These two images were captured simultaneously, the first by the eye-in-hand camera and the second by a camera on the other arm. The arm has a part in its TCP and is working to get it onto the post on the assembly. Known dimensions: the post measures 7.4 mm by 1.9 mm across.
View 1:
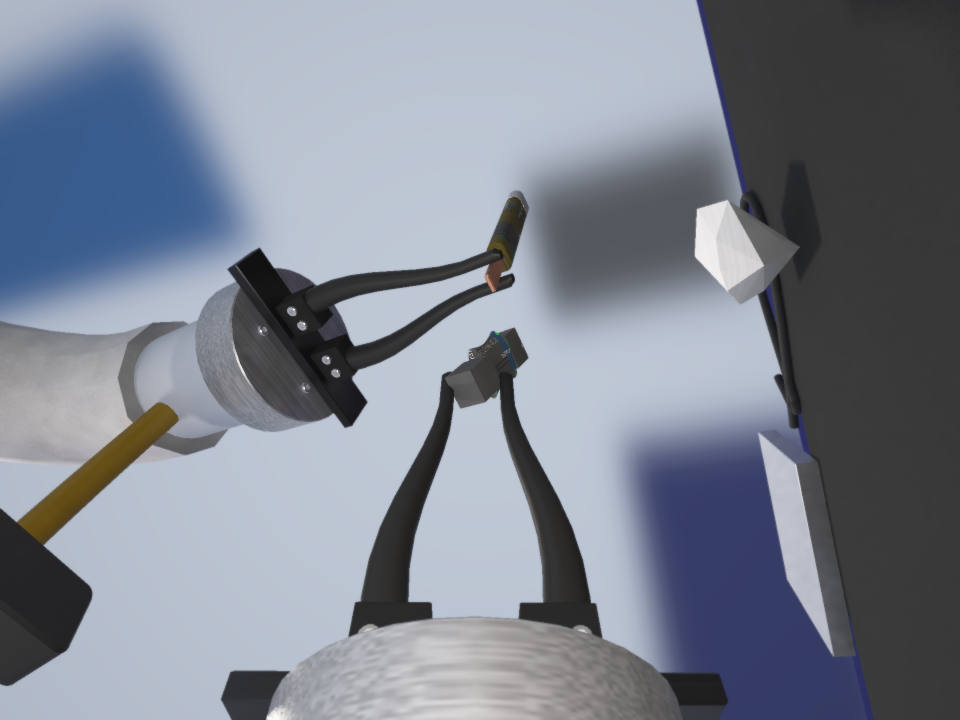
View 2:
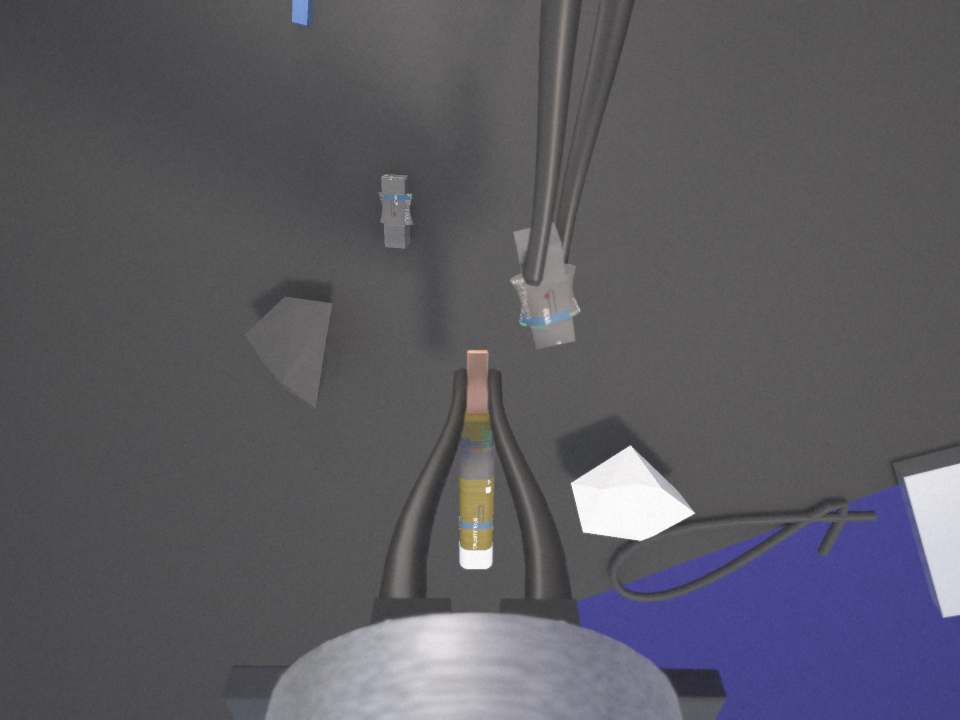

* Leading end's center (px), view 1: [513, 345]
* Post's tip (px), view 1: [490, 284]
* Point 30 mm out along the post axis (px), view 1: [477, 320]
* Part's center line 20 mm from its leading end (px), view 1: [491, 366]
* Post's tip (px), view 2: [477, 350]
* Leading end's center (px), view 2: [553, 337]
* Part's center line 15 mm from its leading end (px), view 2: [547, 303]
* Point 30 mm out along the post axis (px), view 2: [478, 267]
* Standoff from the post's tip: 5.7 mm
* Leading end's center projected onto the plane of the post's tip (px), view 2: [552, 352]
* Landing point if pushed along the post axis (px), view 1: [515, 338]

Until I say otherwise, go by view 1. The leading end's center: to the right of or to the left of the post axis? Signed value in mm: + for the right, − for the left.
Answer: 15.3

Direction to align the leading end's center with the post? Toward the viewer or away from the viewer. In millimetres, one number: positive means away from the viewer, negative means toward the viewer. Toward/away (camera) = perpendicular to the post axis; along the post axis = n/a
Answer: -20.2

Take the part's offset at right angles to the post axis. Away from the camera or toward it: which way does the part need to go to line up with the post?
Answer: toward

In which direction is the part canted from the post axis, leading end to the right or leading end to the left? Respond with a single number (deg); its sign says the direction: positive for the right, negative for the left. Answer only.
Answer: 19

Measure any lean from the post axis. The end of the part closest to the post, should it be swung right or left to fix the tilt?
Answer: It should be swung left.

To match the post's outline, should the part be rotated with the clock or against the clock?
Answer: with

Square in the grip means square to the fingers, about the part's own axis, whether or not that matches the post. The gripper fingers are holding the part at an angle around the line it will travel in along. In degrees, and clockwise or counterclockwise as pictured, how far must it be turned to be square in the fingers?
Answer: 29 degrees, clockwise

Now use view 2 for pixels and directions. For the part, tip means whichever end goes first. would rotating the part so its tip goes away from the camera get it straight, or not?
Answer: no

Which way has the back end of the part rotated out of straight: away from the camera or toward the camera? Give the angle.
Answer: Toward the camera, 15°
